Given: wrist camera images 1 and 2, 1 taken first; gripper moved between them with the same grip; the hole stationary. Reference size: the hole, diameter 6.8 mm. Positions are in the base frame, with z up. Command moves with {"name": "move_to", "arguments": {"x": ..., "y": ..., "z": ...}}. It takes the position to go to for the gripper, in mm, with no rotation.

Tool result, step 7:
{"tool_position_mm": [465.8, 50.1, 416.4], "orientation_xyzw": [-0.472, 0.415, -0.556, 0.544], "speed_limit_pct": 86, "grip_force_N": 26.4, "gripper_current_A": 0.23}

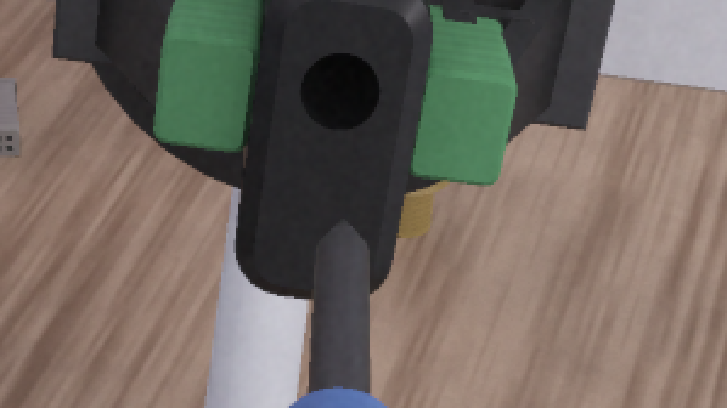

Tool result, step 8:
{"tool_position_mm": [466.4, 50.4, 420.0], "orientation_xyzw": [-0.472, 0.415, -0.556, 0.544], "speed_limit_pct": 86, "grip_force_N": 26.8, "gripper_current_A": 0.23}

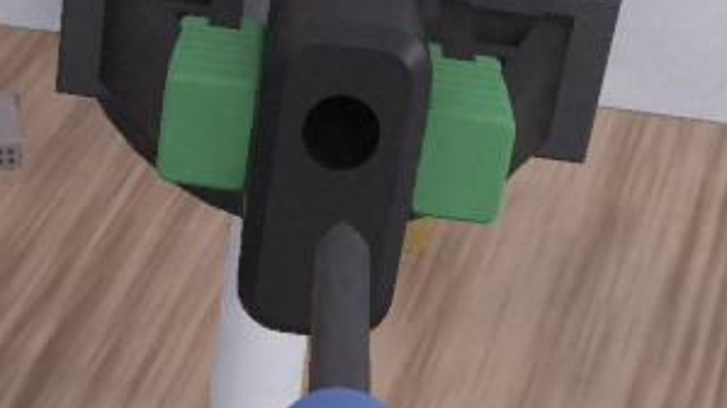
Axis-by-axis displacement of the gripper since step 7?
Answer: [0.6, 0.3, 3.6]
